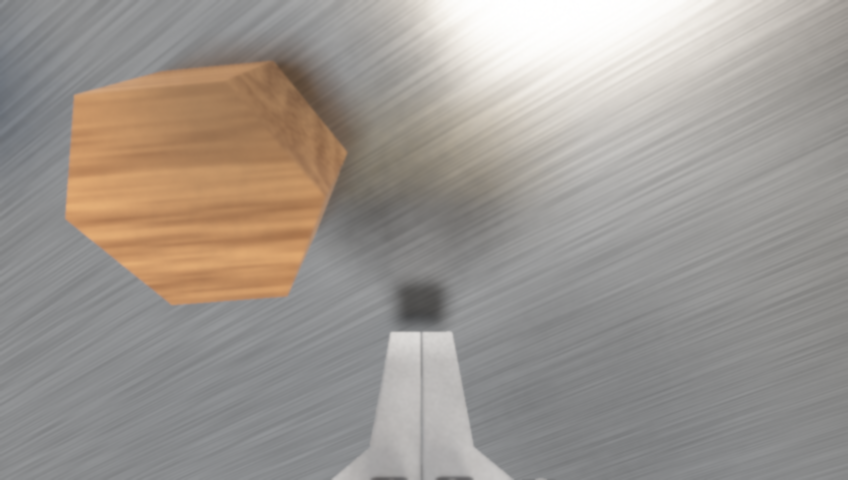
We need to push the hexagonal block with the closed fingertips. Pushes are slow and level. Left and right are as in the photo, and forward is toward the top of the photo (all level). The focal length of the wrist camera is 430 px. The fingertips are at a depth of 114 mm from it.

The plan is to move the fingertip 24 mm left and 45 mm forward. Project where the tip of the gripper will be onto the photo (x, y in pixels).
(308, 199)

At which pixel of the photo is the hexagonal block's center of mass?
(223, 181)

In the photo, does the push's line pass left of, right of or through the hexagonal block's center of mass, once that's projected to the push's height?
Right of it

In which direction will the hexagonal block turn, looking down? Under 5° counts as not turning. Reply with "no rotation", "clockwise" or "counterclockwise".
counterclockwise
